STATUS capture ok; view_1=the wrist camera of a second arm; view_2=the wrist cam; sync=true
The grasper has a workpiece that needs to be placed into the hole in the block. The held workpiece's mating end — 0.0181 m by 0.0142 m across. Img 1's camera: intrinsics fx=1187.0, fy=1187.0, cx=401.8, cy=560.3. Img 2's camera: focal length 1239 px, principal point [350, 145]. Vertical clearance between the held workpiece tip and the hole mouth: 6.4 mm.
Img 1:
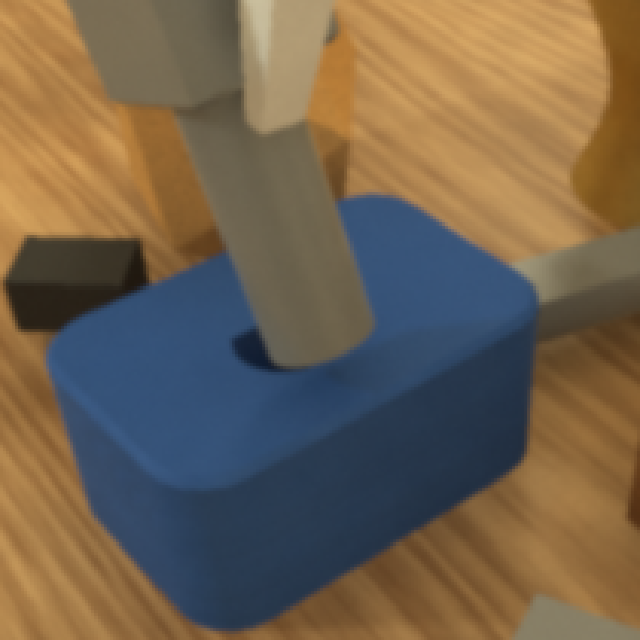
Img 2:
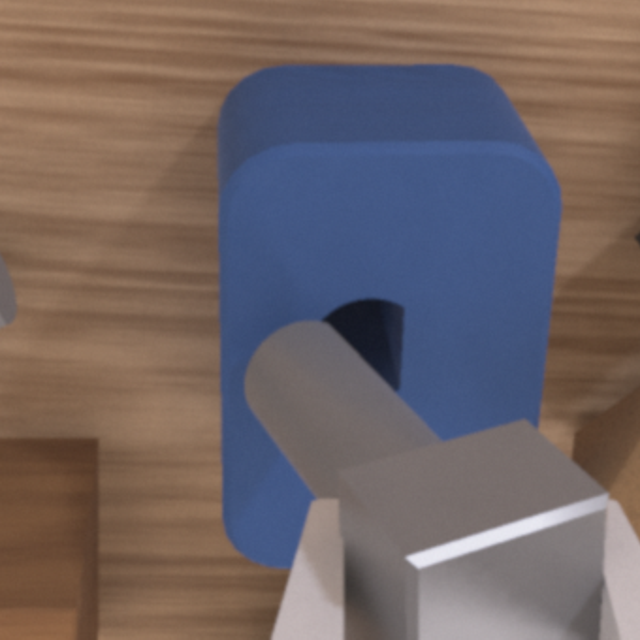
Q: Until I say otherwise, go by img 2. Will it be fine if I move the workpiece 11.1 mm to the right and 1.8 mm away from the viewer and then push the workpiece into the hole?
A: No. Swing the workpiece's back end 19° to the left and 2° away from the viewer, pivoting on its tip. Then make that move, and guide it straight in.
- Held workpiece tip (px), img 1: [322, 337]
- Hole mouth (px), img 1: [285, 336]
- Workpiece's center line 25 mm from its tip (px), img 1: [268, 192]
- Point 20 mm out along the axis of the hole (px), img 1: [274, 235]
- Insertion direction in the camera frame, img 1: [0.02, 0.67, 0.74]
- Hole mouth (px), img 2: [367, 350]
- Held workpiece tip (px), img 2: [299, 375]
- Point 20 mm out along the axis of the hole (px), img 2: [383, 425]
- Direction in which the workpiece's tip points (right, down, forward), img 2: [-0.41, -0.28, 0.87]
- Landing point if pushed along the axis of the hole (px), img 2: [297, 352]
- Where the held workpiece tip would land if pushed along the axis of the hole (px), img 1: [324, 368]
